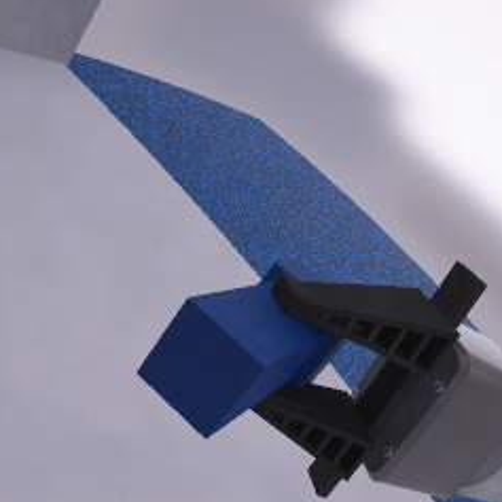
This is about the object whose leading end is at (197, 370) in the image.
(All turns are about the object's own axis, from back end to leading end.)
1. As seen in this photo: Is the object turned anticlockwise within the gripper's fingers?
no
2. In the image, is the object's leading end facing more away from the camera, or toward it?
toward
